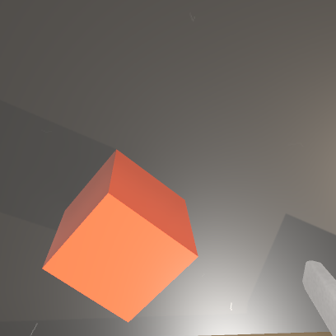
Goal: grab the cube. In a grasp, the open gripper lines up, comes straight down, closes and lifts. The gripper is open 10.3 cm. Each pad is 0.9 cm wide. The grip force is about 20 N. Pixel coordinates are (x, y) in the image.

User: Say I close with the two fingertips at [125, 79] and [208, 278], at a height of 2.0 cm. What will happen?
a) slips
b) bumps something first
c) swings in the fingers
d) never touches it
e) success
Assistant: a
